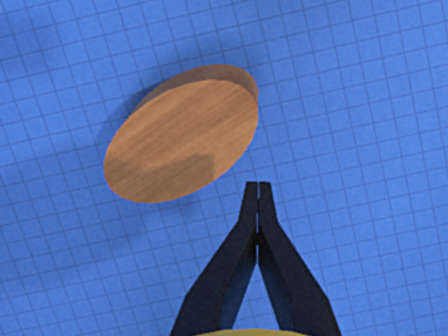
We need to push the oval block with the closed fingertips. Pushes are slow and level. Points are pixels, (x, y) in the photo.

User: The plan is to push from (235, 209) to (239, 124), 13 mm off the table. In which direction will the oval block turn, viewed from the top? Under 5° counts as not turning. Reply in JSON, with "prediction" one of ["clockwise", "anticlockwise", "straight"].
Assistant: {"prediction": "anticlockwise"}
